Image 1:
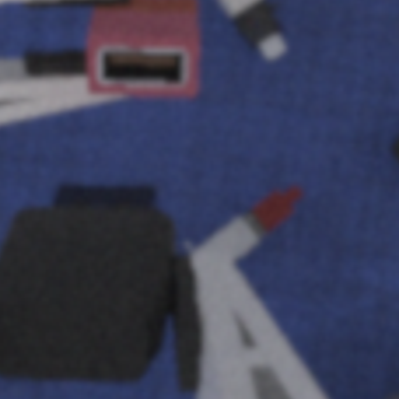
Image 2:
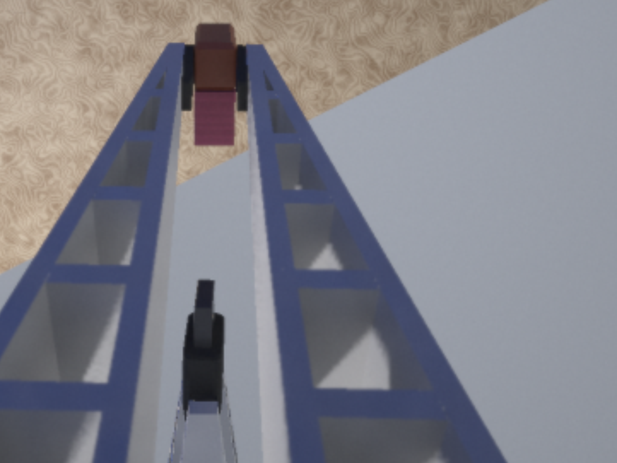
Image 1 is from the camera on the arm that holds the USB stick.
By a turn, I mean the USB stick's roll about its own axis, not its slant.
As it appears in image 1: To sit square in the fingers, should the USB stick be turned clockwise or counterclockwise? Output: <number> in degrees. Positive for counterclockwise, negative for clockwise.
-3.5
